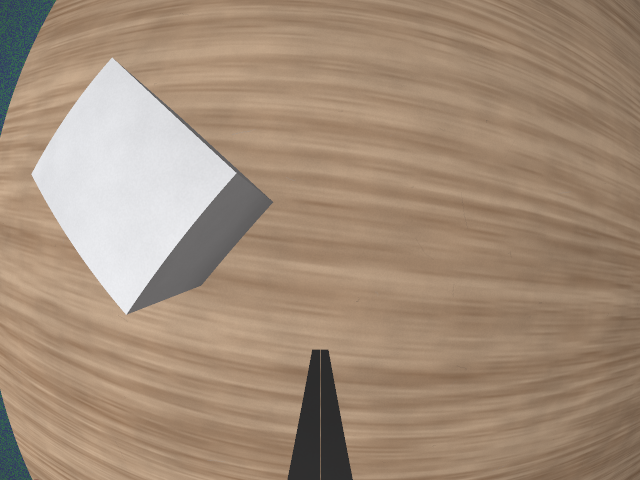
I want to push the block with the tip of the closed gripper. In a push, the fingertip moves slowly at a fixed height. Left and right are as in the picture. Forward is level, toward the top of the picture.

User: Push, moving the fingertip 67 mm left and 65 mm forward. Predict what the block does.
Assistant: It slides along with almost no turn.
